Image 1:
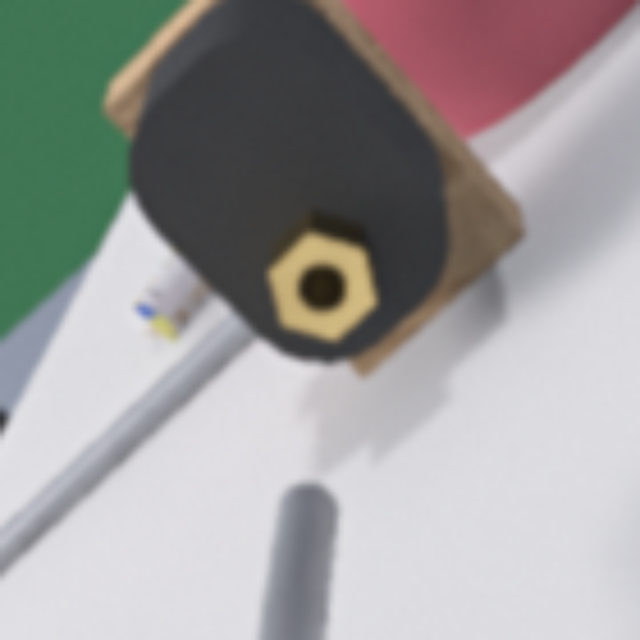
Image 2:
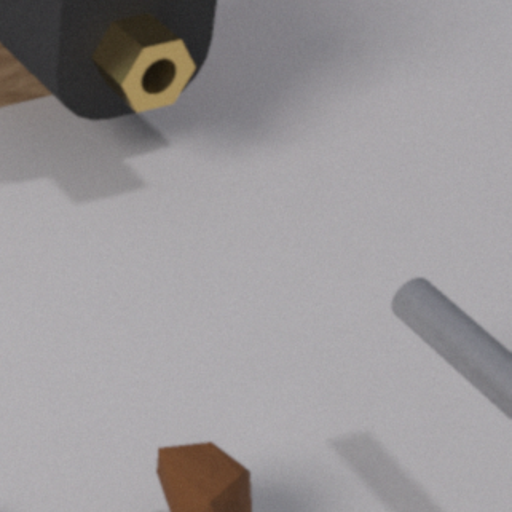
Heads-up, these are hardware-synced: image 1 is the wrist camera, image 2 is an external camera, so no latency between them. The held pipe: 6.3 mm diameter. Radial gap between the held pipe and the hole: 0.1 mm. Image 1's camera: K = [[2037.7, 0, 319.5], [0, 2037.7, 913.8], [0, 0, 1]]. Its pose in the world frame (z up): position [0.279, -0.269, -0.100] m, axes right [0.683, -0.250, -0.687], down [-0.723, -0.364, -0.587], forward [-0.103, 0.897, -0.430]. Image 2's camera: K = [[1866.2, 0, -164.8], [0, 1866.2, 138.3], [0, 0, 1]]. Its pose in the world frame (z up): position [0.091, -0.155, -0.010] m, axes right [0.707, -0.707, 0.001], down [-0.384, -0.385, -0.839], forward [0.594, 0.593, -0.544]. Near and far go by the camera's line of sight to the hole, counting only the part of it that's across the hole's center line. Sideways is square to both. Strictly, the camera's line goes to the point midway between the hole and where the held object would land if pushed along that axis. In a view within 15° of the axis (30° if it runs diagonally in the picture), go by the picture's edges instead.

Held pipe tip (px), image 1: (308, 510)
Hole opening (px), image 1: (322, 288)
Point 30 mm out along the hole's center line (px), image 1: (318, 382)
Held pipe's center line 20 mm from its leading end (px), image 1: (295, 605)
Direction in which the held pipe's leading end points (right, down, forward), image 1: [0.05, -0.60, 0.80]
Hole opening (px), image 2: (158, 76)
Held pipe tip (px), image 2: (411, 297)
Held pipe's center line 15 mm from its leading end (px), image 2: (483, 361)
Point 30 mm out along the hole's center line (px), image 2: (266, 172)
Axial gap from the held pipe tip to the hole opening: 64 mm
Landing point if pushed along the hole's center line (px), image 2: (159, 73)
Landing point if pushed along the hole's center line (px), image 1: (319, 284)

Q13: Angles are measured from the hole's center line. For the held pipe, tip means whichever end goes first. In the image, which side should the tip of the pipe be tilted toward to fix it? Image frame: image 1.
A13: Left

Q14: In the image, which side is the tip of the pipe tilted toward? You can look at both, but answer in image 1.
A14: Right

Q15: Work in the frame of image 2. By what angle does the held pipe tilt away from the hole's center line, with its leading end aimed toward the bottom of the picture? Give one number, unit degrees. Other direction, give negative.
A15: 0

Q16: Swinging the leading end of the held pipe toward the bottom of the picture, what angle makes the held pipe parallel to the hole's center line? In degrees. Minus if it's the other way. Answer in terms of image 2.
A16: 0
